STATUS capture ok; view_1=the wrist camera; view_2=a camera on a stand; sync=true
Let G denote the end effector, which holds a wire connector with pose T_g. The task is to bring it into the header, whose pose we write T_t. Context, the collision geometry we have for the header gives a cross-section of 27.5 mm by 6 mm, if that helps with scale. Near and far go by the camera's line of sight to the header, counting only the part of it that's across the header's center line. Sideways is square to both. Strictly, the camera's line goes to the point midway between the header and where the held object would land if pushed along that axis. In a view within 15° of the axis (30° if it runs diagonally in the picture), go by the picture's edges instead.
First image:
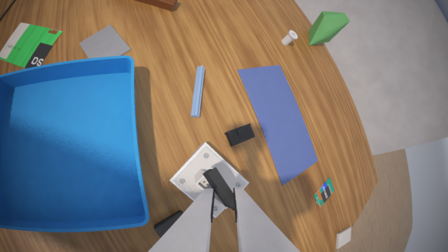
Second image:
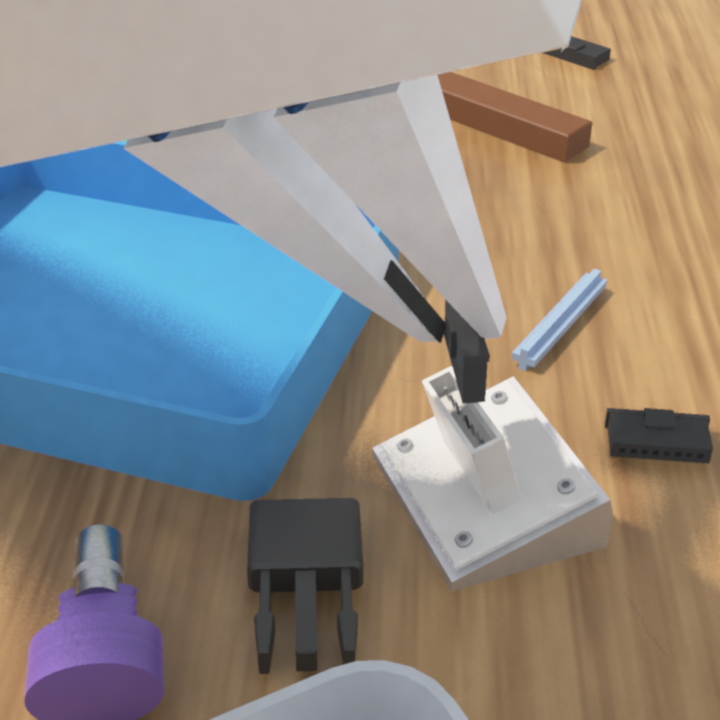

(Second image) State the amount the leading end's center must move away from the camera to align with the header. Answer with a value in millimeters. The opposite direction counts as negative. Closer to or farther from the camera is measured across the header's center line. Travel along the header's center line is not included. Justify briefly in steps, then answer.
The second image: leading end at (463,369), header at (461,408)
The first image: leading end at (216,188), header at (215,193)
Let g be the gap along the axis, d the offset away from the second image's camera, and s the offset to the right in the second image
s ≈ 3.6 mm
In the second image it looks 8.9 mm out along the axis: 0.71 g + 0.71 d - 0.01 s = 8.9
In the first image it looks -2.6 mm out along the axis: 0.36 g - 0.92 d - 0.18 s = -2.6
Solving: g = 7.5 mm, d = 5.1 mm
Answer: -5.1
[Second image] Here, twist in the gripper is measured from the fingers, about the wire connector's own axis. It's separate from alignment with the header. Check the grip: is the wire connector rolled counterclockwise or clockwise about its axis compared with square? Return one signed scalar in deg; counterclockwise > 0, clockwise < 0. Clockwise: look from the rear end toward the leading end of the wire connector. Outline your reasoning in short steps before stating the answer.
Across its leading end, its midline runs from (452,370) to (475,368)
Square in the fingers, that would run from (453,366) to (474,372)
So it's rolled about 35° counterclockwise
Answer: 35
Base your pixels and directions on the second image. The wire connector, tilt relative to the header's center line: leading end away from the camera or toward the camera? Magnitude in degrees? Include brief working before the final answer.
Leading end at (463,369)
10 mm back along its center line: (465,335)
If it were straight, that would be at (454,340)
The difference has a component of 2.0 px away from the camera
At about 2.8 px/mm, that's 2.0 / 2.8 = 0.7 mm
Its rear end leans asin(0.7 / 10) = 4° that way, so its leading end points toward the camera
Answer: Toward, 4 deg
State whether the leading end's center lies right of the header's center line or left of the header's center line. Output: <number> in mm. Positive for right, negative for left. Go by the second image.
3.6
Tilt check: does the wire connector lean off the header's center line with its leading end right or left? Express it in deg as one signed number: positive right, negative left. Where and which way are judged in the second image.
-16
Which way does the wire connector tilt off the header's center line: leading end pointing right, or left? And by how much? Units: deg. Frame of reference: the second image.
Left, 16 deg
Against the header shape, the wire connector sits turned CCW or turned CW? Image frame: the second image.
CW
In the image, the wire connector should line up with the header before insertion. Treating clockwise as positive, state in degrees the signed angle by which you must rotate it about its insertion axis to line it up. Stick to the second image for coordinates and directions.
-15°
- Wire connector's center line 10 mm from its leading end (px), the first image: (222,189)
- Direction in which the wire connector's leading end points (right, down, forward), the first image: [-0.37, 0.23, 0.90]
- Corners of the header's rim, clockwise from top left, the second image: (428,381), (449,371), (497,437), (474,448)
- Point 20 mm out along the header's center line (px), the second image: (442,351)
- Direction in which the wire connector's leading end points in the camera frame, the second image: [0.02, 0.80, 0.60]
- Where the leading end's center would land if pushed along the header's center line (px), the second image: (470,390)
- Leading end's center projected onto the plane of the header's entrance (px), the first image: (215,184)
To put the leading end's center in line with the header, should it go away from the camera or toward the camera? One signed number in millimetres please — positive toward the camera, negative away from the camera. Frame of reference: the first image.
-5.6
